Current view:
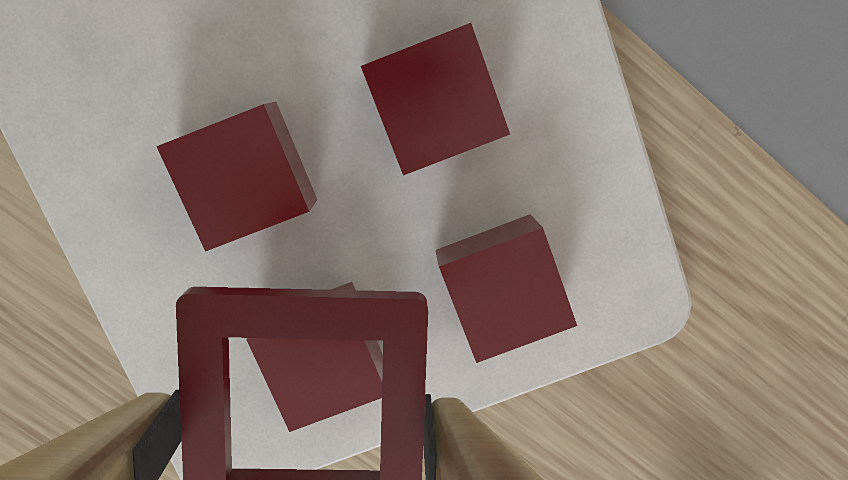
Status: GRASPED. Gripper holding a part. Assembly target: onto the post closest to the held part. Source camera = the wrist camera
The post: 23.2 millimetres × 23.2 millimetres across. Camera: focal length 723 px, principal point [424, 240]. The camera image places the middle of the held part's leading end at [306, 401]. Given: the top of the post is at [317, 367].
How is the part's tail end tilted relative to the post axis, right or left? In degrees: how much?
0 degrees
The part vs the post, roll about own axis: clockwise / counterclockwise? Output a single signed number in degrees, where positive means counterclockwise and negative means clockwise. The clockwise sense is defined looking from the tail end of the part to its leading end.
-23
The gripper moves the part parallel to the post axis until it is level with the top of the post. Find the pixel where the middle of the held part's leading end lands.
[329, 321]
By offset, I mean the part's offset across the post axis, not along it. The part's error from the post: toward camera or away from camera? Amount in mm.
Toward camera, 11 mm.
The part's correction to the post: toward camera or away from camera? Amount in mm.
Away from camera, 11 mm.
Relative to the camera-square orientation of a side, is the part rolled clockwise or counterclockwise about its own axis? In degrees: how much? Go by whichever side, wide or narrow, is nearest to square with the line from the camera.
15 degrees counterclockwise
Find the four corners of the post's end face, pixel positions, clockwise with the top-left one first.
[246, 339], [347, 301], [387, 395], [289, 432]
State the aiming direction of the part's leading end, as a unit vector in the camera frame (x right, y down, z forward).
[-0.03, -0.22, 0.97]
